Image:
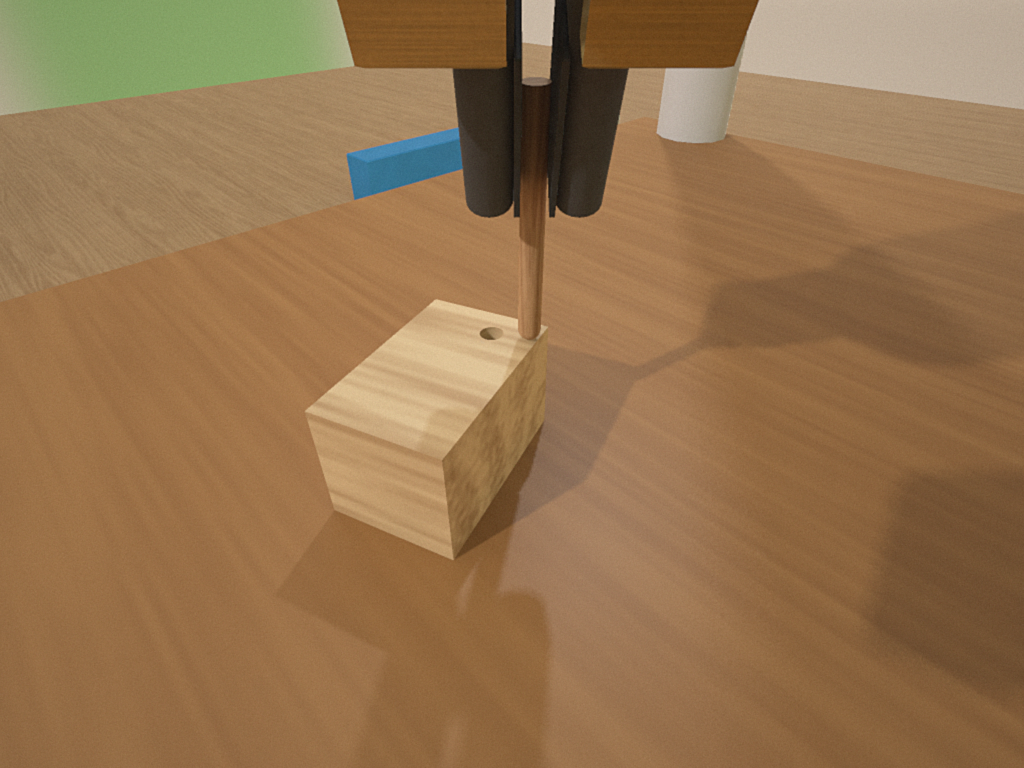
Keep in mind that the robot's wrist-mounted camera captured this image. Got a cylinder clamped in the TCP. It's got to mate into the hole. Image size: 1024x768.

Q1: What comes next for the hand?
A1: Swing the cylinder's tail end 5° away from the camera, pivoting on its lower end. Shift the cylinder 9 mm left and 2 mm away from the camera. Then guide it straight in.
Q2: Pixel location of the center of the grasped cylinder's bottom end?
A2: (529, 337)
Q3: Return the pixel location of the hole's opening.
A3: (491, 333)
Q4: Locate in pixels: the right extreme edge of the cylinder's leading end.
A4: (534, 337)
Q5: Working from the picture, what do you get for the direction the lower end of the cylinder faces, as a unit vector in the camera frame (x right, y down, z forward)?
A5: [0.00, 0.74, 0.68]
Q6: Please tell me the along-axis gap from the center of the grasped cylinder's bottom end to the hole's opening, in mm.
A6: 0 mm
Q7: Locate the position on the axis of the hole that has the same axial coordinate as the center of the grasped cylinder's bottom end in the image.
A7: (491, 332)
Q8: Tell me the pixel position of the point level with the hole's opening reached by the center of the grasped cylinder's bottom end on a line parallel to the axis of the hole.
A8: (529, 338)
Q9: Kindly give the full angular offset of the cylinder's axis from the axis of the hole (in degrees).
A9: 5°
